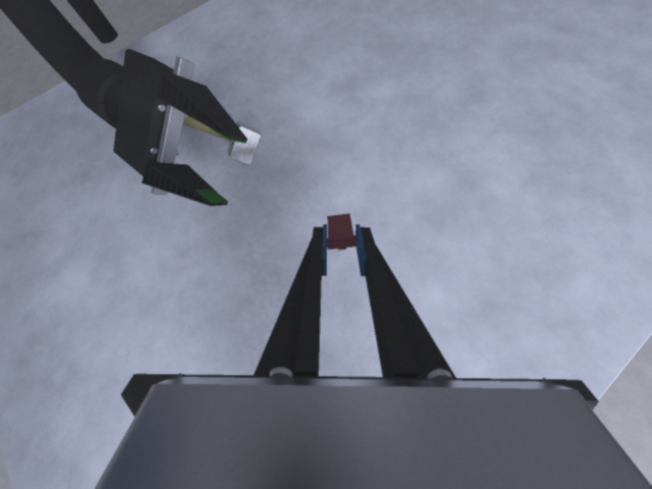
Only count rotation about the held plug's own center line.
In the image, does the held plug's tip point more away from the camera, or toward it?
away
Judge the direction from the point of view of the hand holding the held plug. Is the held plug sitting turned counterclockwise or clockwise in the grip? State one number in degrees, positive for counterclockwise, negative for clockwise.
8
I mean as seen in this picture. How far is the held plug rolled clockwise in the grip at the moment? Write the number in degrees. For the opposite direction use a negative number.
-8
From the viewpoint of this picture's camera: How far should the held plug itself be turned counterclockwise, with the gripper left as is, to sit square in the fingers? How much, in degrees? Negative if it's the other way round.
-8
